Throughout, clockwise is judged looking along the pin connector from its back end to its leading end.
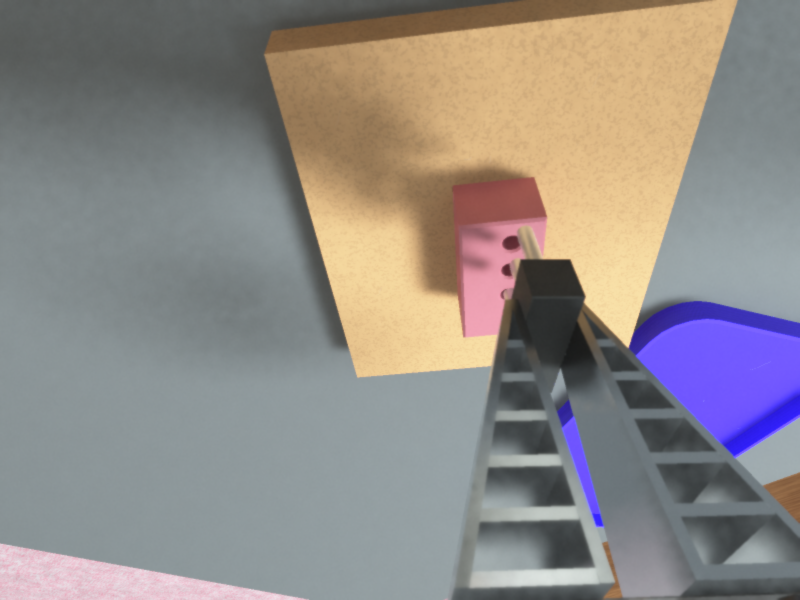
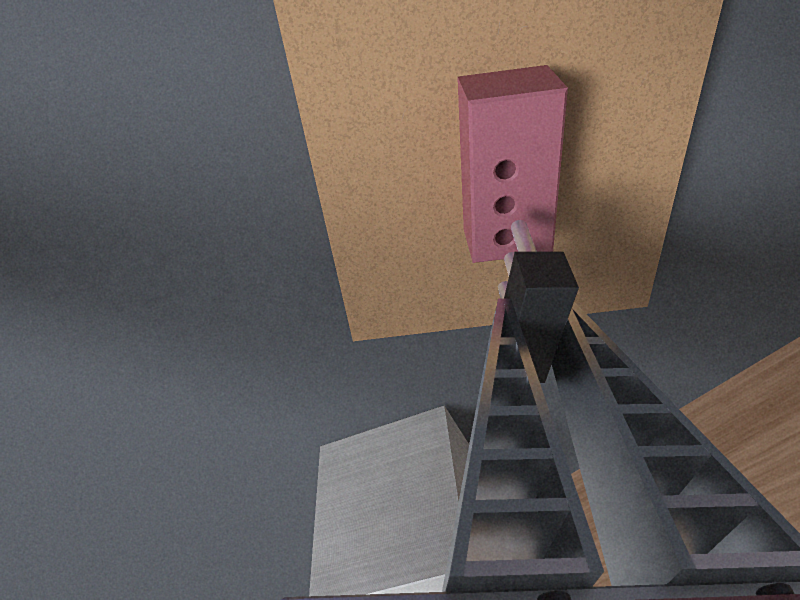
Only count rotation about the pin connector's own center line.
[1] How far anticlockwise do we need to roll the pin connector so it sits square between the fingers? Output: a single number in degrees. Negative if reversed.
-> 0
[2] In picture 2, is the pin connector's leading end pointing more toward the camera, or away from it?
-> Away
